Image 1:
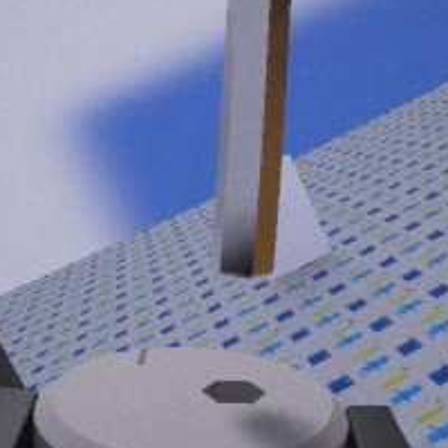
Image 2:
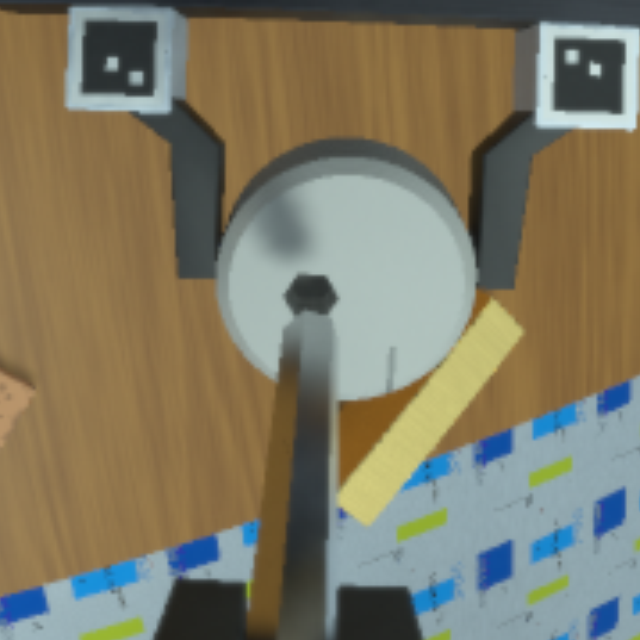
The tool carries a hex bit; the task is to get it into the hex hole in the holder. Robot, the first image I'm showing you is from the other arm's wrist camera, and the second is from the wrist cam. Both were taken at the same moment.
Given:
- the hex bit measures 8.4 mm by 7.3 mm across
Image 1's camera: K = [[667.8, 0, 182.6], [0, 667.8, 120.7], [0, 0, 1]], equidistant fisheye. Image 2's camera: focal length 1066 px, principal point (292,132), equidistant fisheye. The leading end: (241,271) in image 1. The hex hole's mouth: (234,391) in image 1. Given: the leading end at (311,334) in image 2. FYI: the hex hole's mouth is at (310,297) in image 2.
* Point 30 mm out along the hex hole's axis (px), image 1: (246,180)
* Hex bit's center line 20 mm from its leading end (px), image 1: (252,120)
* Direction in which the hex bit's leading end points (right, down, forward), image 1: [-0.06, 1.00, 0.02]
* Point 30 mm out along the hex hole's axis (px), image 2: (309,378)
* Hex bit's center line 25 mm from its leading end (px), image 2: (306,413)
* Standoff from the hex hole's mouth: 0.018 m
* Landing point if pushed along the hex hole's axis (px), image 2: (311,289)
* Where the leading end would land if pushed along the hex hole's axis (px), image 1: (233,395)
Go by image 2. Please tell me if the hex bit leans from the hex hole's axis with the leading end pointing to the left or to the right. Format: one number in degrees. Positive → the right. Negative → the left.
+1
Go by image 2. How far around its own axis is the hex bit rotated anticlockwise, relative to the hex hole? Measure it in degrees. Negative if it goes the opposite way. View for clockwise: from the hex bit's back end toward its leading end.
-15
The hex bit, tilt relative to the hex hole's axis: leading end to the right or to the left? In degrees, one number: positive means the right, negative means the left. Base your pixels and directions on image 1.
-1
